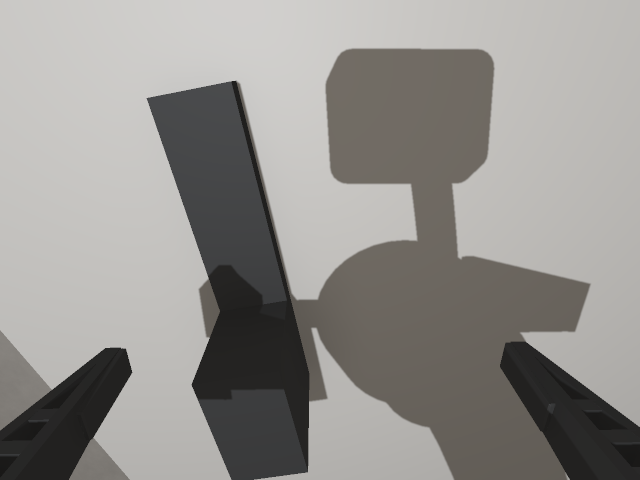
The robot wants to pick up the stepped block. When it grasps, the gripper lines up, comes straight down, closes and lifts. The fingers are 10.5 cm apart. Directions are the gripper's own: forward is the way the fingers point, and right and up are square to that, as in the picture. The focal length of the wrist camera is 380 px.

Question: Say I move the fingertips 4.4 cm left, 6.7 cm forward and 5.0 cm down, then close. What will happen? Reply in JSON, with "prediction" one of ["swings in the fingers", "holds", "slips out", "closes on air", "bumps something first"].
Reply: {"prediction": "holds"}
